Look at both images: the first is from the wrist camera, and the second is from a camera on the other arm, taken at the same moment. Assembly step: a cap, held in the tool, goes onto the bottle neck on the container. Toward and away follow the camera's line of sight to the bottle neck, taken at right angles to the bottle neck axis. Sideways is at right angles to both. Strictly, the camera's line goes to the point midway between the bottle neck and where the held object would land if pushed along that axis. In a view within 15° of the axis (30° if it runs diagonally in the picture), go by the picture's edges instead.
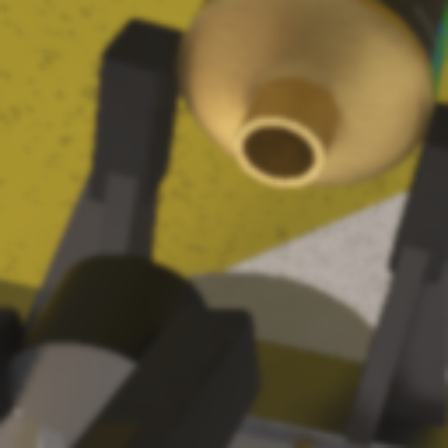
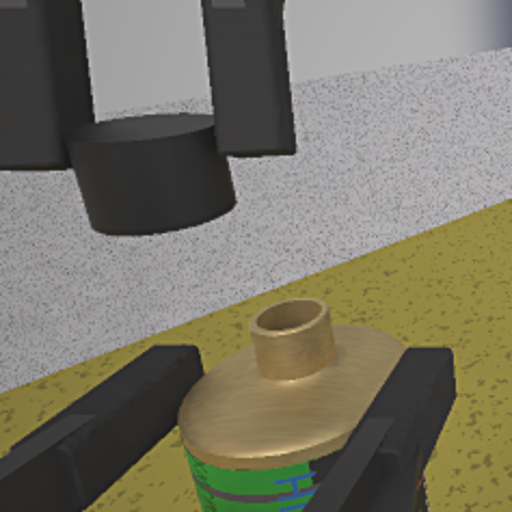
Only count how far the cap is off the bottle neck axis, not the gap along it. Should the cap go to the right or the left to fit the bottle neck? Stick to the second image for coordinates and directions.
It should go to the right.
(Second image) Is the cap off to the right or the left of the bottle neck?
It's off to the left.
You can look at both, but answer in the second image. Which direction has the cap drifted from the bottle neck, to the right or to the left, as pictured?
It has drifted to the left.
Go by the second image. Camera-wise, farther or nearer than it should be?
Nearer
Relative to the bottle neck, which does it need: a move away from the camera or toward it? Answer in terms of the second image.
away
